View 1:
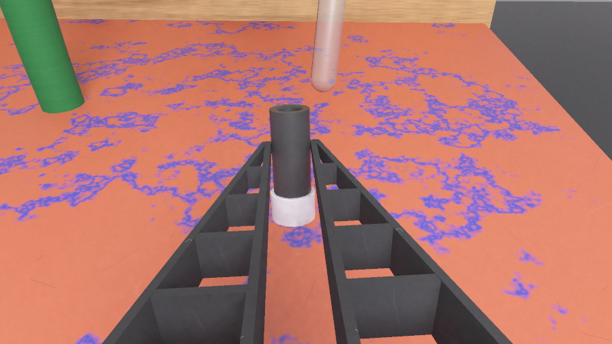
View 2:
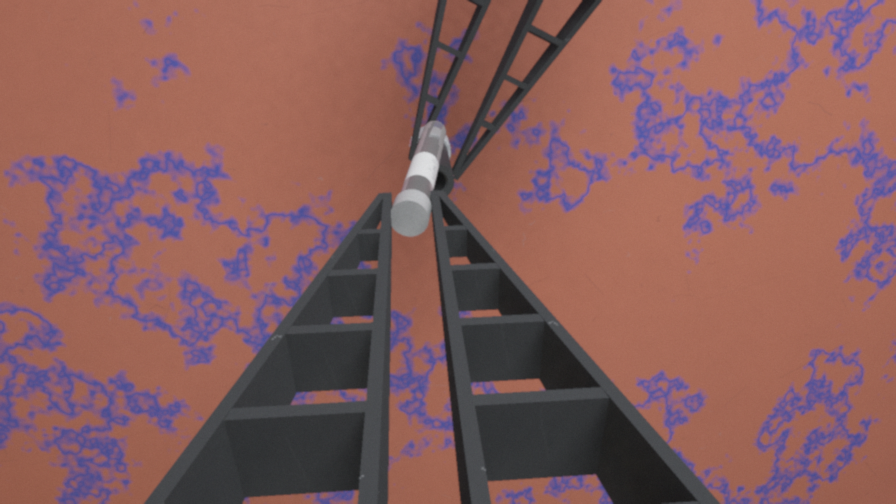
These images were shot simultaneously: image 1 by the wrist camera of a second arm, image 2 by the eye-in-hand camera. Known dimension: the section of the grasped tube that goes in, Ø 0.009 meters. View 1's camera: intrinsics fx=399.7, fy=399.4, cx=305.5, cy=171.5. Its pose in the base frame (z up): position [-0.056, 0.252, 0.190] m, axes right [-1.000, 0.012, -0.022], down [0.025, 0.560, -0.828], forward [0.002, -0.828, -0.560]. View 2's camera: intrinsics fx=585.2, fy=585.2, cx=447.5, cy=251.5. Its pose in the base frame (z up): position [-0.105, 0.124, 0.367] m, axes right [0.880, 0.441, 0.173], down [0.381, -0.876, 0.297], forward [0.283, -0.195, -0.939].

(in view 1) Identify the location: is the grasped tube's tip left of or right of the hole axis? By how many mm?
Right, 12.6 mm
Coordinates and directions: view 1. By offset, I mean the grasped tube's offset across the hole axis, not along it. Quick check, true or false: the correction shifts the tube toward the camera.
False
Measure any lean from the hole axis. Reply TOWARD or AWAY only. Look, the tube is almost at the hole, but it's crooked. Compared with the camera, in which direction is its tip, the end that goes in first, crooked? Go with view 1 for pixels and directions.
TOWARD
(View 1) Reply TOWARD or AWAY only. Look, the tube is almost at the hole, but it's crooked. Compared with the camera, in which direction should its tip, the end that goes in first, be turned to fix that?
AWAY
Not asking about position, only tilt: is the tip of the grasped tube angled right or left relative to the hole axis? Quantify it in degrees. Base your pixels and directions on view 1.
Left, 7°
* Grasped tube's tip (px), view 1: (321, 91)
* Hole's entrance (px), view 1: (289, 108)
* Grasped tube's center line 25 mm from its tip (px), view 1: (330, 17)
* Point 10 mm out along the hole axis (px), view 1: (288, 84)
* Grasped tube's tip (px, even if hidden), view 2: (435, 129)
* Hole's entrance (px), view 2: (434, 182)
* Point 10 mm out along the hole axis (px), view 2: (436, 191)
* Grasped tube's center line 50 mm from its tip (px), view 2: (421, 175)
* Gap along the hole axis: 10.9 mm
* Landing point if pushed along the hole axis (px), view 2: (434, 121)
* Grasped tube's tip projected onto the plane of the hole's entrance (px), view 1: (322, 121)
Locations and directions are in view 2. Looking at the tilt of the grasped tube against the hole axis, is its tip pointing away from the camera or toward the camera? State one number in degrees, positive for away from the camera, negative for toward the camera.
+1
